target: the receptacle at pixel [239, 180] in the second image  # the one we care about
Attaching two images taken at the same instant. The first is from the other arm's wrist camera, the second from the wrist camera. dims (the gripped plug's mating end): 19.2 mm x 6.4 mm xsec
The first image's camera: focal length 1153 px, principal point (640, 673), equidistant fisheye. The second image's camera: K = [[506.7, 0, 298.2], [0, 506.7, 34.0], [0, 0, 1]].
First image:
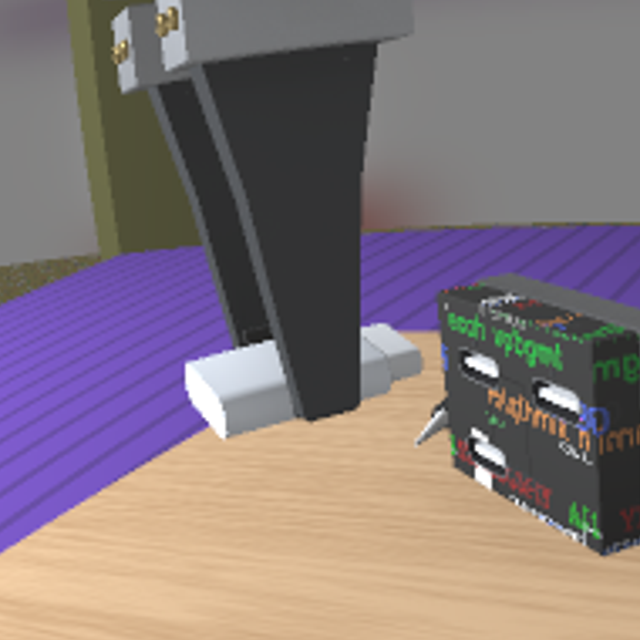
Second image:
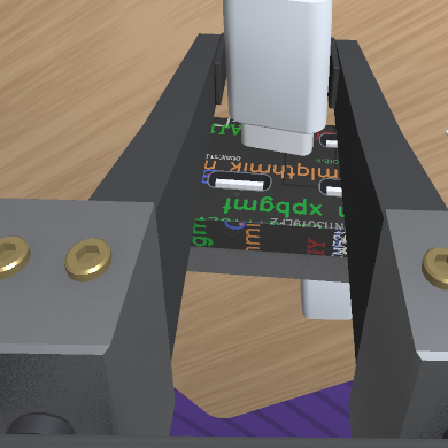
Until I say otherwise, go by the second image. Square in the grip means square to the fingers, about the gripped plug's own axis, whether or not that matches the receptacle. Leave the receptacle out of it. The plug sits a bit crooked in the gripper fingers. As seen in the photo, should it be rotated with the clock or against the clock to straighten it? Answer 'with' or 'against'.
against
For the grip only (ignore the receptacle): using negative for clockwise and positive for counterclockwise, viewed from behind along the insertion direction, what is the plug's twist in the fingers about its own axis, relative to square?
-14°
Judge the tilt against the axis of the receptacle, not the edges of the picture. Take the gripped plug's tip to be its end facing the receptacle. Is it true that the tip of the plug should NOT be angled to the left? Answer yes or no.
no
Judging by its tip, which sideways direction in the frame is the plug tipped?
Right
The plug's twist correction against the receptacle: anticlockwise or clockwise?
The twist correction is anticlockwise.
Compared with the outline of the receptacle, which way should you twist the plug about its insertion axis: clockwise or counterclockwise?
Twist it counterclockwise.
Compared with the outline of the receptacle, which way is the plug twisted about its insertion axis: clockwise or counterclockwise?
It's twisted clockwise.
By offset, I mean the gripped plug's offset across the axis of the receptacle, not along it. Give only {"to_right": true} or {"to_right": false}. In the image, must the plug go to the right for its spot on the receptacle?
{"to_right": false}
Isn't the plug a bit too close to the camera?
Yes
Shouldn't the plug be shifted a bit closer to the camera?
No
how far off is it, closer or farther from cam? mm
closer, 17 mm
